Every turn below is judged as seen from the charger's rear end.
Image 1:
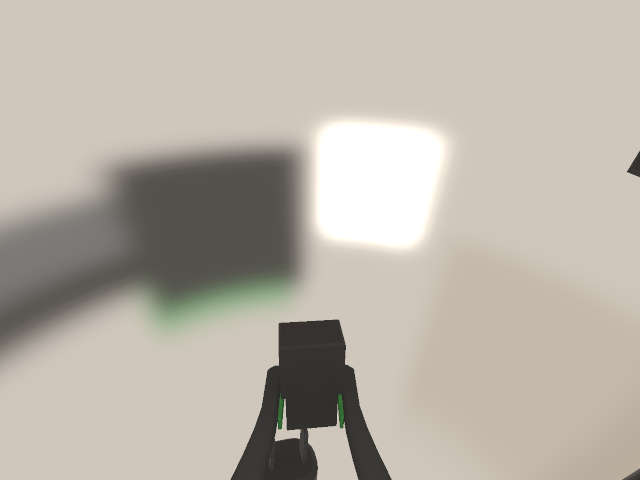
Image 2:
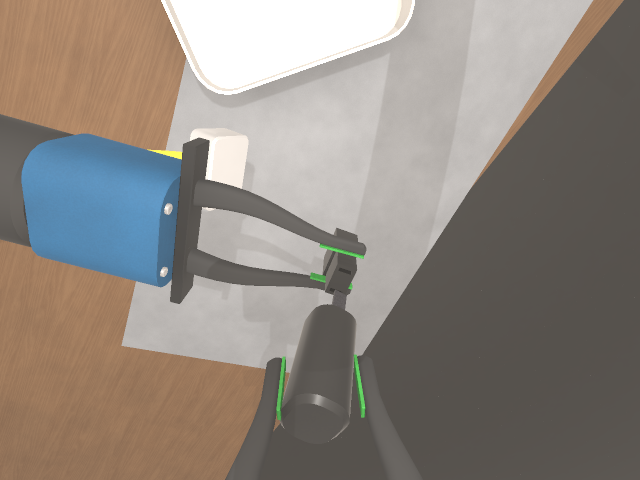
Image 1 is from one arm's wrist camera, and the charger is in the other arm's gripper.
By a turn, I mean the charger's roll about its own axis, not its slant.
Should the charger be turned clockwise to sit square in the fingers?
No
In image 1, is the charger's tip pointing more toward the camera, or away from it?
Toward
